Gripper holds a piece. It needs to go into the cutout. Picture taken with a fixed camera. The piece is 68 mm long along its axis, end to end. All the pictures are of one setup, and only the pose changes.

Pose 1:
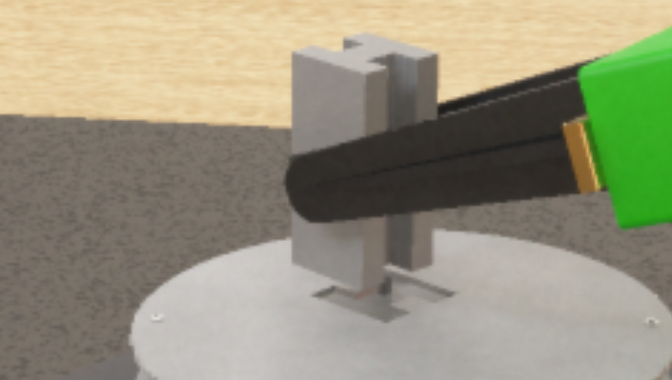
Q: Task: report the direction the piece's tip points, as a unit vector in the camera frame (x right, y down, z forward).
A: [-0.01, 0.90, 0.43]

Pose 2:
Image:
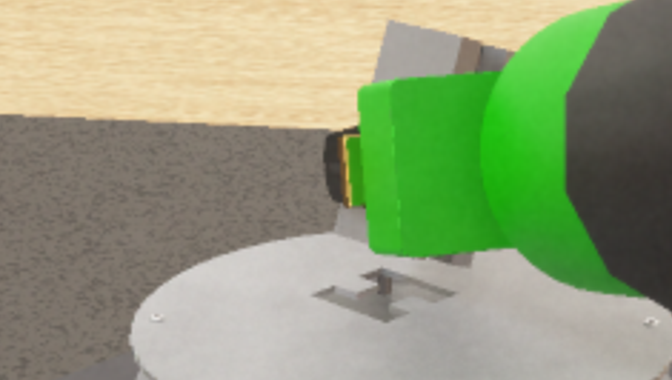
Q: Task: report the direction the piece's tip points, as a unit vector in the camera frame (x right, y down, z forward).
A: [-0.25, 0.96, 0.15]

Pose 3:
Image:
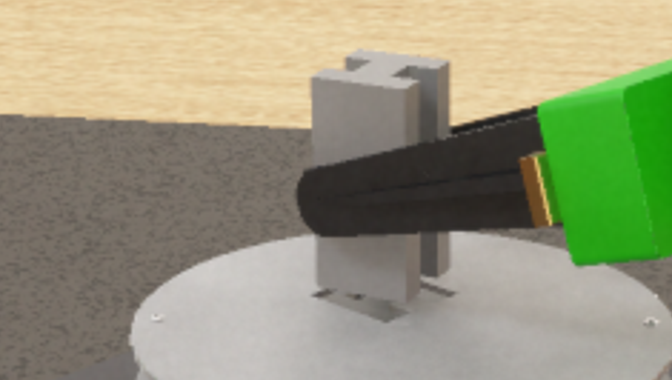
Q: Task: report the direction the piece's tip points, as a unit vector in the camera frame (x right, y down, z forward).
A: [0.03, 0.90, 0.44]
